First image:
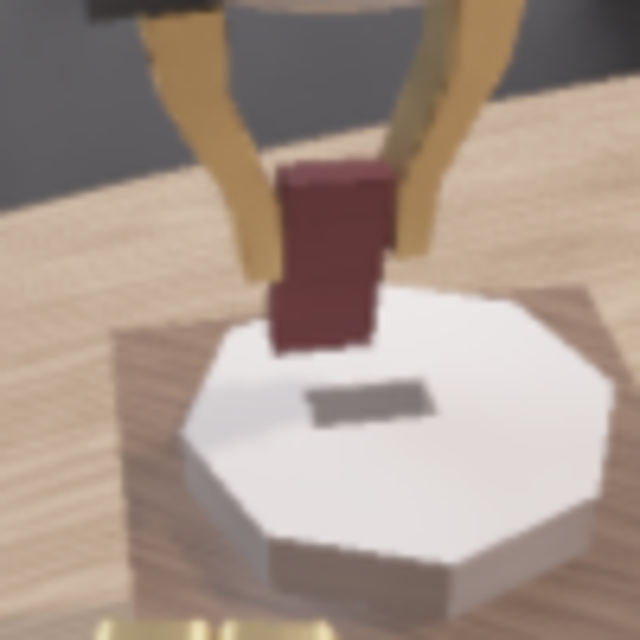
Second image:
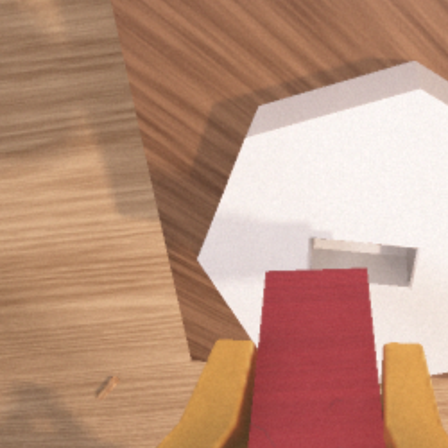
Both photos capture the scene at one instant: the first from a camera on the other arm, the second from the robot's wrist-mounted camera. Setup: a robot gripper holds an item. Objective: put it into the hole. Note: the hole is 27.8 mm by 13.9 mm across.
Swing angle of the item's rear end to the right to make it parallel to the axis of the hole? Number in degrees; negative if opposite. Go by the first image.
-5.3
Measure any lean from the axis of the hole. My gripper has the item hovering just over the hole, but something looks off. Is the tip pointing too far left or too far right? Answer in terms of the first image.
Too far left.
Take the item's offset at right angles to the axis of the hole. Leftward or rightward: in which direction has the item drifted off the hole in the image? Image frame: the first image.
Leftward
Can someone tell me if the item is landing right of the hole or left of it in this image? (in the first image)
It's landing left of it.
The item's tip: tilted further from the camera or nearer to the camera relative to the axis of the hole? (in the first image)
Further
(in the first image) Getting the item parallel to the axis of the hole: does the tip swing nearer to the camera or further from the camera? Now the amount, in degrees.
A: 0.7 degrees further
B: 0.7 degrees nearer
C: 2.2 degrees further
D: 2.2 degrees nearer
D
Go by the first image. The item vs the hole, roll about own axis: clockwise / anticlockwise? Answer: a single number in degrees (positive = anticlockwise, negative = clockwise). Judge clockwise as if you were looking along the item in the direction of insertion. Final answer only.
5.3
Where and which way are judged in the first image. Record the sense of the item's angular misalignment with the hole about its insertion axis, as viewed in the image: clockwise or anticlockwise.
anticlockwise
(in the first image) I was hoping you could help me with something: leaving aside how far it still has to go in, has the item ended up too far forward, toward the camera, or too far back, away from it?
back
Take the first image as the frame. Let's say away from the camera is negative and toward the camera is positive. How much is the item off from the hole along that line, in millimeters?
-3.7 mm
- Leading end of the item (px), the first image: [318, 340]
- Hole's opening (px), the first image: [370, 401]
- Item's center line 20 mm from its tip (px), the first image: [326, 268]
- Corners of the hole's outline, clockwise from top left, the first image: [305, 389], [423, 376], [436, 414], [314, 427]
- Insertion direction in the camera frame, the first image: [-0.02, 0.72, 0.69]
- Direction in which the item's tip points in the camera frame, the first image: [-0.11, 0.69, 0.71]
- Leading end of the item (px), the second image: [317, 282]
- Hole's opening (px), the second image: [362, 265]
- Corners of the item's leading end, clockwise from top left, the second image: [265, 270], [367, 266], [366, 294], [270, 298]
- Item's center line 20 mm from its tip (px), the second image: [318, 350]
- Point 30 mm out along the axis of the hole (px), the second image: [360, 350]
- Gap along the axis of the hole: 14.8 mm
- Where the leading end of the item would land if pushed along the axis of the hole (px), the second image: [322, 244]
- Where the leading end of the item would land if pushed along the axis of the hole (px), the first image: [319, 391]
